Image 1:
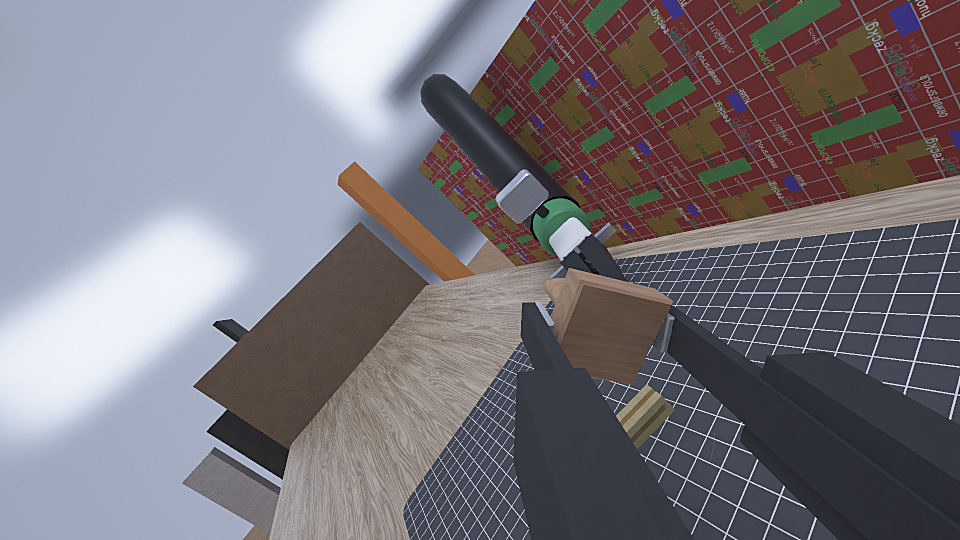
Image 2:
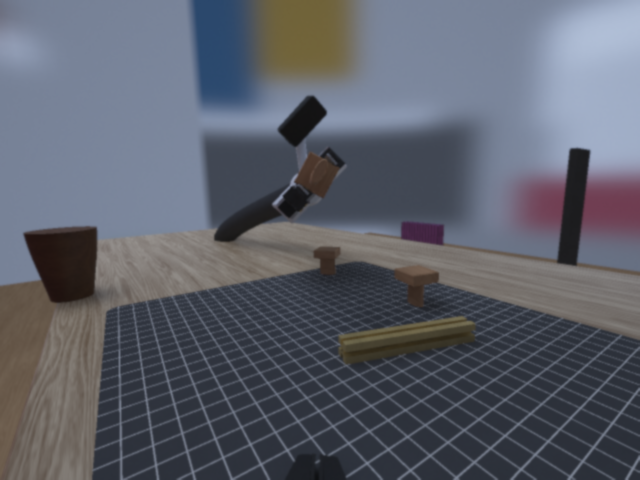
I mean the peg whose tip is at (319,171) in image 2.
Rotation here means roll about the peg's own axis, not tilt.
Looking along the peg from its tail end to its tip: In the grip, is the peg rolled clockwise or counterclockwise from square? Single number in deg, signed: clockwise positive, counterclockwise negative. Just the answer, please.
16

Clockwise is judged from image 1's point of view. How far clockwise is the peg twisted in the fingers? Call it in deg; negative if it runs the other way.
16

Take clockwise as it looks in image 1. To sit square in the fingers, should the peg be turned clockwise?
No
